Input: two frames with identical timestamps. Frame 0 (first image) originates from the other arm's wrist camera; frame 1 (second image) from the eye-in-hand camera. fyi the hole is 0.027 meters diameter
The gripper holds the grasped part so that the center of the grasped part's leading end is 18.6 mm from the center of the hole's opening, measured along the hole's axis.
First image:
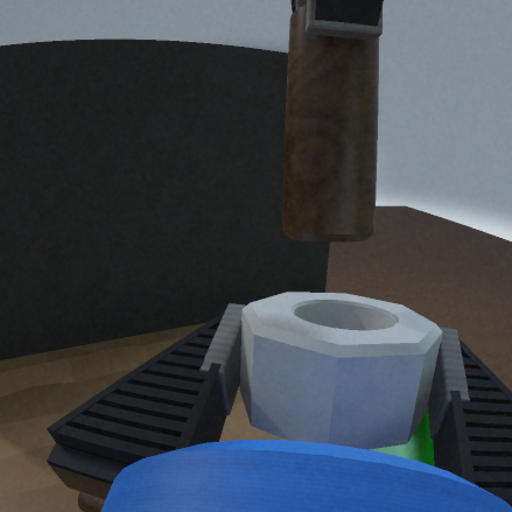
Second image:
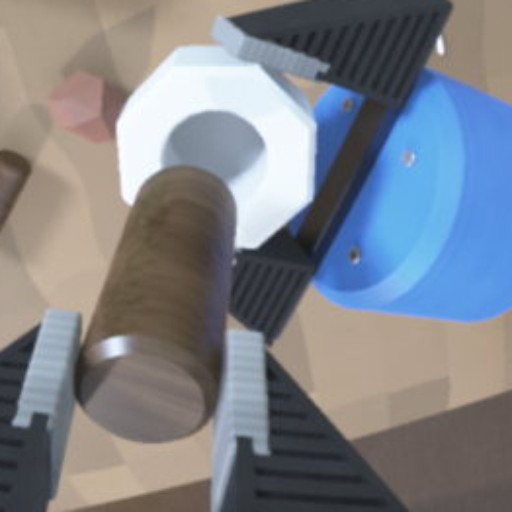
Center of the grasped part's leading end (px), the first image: [328, 238]
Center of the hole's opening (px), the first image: [344, 313]
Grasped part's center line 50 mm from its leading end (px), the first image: [333, 57]
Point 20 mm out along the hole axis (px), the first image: [353, 237]
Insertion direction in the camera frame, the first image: [-0.10, 0.96, 0.25]
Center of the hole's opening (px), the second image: [215, 161]
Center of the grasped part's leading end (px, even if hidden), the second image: [186, 208]
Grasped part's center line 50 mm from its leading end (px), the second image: [154, 347]
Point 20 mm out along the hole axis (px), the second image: [213, 193]
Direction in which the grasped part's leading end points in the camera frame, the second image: [0.17, -0.60, 0.78]
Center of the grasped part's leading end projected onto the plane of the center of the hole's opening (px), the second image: [191, 177]
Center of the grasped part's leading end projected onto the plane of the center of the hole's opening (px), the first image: [321, 306]
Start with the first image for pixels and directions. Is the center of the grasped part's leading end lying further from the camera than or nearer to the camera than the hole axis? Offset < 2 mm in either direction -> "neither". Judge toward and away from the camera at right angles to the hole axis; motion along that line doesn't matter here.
Further
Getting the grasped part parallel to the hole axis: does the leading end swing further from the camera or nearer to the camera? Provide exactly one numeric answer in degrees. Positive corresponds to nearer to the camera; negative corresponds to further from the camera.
-1
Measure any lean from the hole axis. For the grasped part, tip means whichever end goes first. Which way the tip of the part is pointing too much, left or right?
It points too much to the right.
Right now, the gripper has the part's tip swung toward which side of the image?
Right
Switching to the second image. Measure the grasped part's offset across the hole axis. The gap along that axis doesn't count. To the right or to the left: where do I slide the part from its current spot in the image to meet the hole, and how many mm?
To the right, 5.7 mm
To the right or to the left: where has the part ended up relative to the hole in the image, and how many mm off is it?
To the left, 5.7 mm
